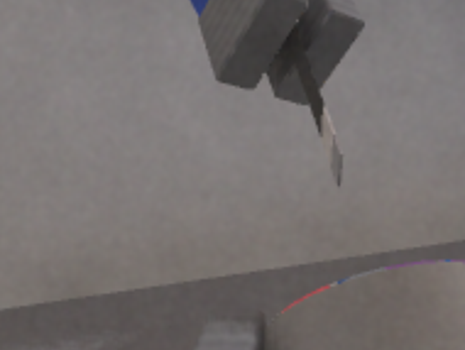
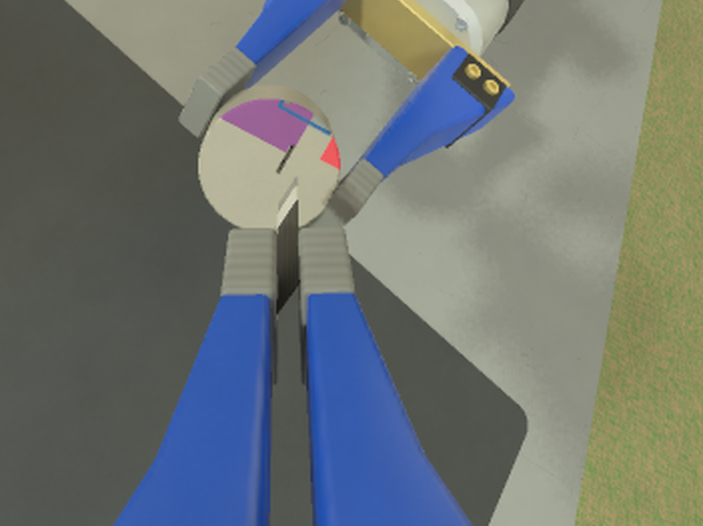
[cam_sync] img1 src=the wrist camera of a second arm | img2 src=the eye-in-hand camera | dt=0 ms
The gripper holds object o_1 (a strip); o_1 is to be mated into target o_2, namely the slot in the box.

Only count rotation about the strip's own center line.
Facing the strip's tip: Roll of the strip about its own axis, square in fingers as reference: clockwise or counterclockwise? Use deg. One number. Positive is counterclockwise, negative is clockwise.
30
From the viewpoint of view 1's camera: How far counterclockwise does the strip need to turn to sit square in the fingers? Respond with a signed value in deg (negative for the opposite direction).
-30
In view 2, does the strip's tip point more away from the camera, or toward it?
Away
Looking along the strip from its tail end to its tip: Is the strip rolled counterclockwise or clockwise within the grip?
Clockwise
